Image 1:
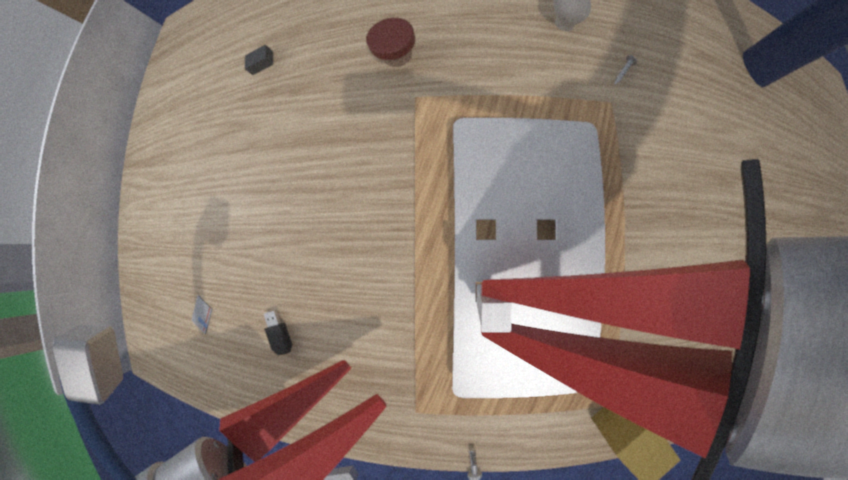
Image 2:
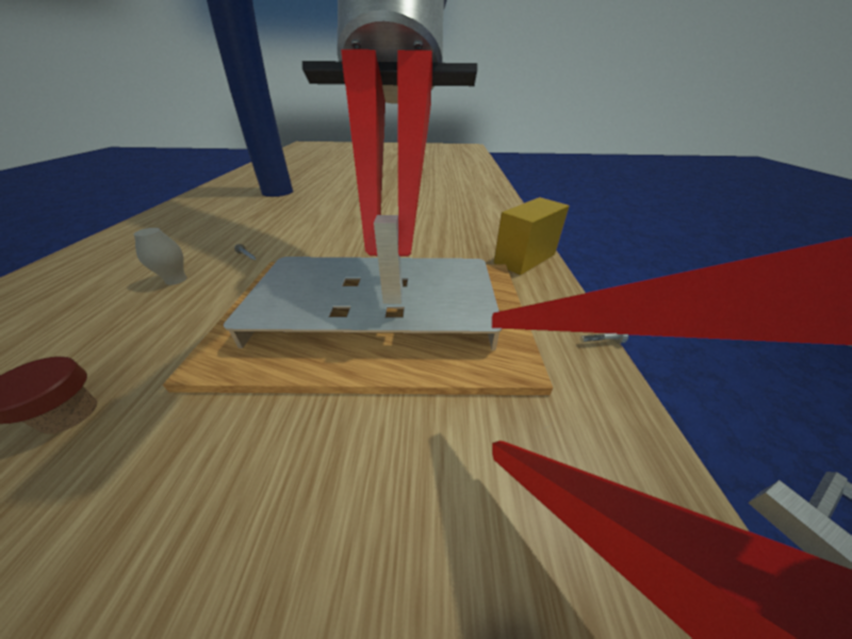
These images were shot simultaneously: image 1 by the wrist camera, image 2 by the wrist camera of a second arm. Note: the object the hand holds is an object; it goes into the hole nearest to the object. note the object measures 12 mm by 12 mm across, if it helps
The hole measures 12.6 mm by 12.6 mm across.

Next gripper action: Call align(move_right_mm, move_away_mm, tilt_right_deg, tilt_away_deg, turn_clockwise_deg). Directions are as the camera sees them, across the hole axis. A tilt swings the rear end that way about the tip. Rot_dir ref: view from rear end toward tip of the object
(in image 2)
align(0.2, 0.0, 0, 0, 0)
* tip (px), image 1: (487, 294)
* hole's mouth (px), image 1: (485, 292)
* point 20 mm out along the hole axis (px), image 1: (488, 298)
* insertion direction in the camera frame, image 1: [0.14, 0.01, 0.99]
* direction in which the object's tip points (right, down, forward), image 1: [0.14, 0.01, 0.99]
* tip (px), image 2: (393, 298)
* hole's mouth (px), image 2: (394, 311)
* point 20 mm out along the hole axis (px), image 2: (392, 287)
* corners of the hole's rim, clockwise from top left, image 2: (386, 306), (404, 306), (403, 317), (384, 317)
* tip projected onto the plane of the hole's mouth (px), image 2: (394, 311)
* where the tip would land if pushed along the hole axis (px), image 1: (485, 291)
